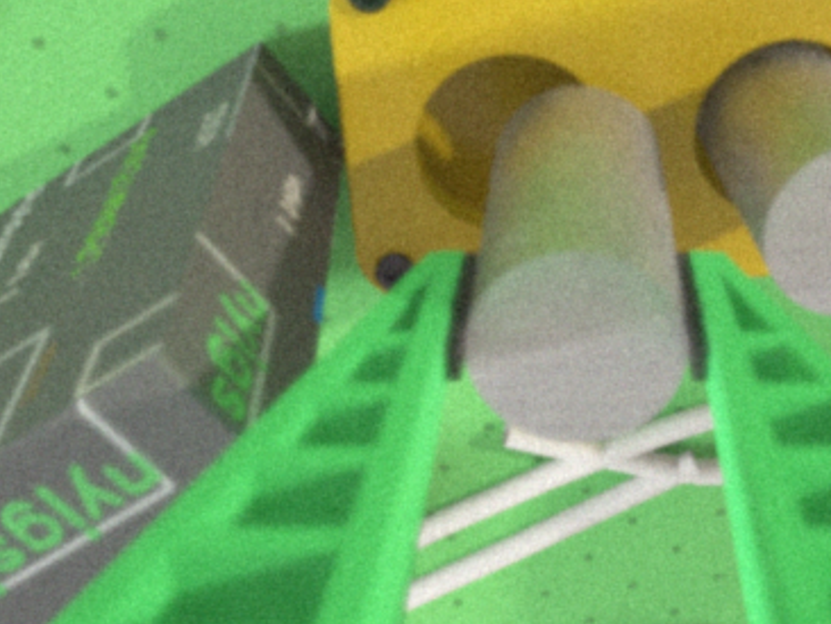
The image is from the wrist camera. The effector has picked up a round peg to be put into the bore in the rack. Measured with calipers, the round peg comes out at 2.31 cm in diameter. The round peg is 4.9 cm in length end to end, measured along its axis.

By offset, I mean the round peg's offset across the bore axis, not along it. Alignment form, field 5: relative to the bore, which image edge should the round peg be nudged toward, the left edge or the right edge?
Left edge

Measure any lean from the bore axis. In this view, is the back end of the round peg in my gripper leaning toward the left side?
Yes

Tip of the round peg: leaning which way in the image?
Right

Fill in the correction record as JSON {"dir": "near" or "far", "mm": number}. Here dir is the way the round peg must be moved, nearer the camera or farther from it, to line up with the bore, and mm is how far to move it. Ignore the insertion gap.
{"dir": "near", "mm": 3.2}

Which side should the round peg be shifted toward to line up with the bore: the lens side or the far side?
the lens side
